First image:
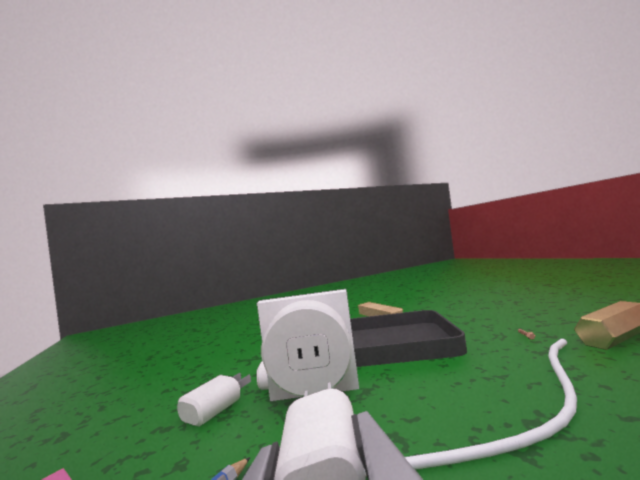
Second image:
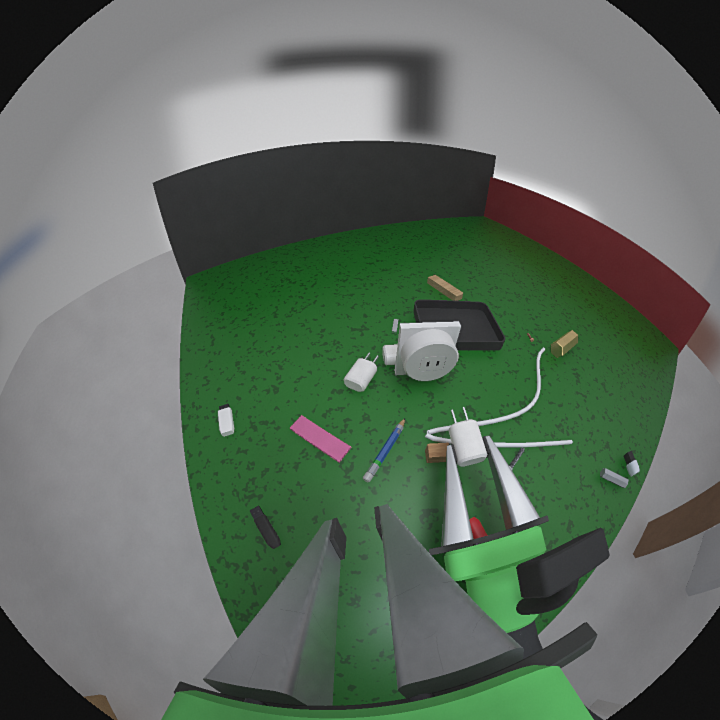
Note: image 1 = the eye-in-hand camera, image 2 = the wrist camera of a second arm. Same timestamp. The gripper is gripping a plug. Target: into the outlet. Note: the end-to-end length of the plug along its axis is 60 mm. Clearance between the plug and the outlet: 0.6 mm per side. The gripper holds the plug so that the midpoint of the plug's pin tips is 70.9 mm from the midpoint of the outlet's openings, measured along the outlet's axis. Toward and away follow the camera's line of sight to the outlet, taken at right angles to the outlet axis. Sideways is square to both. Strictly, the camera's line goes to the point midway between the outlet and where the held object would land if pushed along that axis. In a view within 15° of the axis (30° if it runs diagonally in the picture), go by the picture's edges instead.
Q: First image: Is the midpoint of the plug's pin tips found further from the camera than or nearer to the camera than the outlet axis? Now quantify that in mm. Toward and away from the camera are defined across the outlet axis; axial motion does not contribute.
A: Nearer, 5.8 mm
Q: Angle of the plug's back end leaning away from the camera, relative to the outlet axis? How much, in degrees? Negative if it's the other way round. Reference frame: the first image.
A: 0
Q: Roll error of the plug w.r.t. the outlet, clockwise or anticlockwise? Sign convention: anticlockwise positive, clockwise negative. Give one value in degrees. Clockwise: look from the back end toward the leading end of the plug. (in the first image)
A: 12
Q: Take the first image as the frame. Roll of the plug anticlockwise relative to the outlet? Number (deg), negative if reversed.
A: 12
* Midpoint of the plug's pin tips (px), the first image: (319, 392)
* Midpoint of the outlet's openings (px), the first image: (308, 352)
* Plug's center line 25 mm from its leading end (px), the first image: (319, 421)
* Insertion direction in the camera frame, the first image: [-0.01, 0.01, 1.00]
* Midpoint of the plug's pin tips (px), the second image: (457, 409)
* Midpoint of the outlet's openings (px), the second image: (432, 363)
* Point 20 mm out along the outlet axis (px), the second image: (437, 376)
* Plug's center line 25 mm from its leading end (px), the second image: (463, 430)
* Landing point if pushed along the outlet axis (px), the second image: (440, 360)
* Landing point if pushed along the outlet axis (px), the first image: (319, 345)
